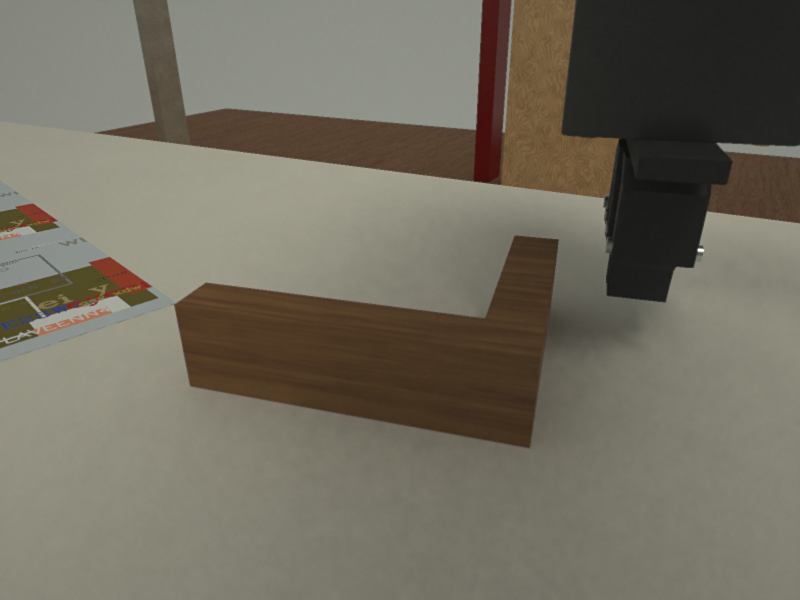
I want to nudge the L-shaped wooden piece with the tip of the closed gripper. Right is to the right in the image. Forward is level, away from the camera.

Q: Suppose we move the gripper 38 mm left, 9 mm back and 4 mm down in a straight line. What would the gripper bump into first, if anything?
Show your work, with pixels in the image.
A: Path of the gripper's tip: (634, 289) to (521, 314)
Height above the table: 15 mm to 11 mm
After 18 mm, a finger hits the L-shaped wooden piece at (556, 251).
Answer: The L-shaped wooden piece
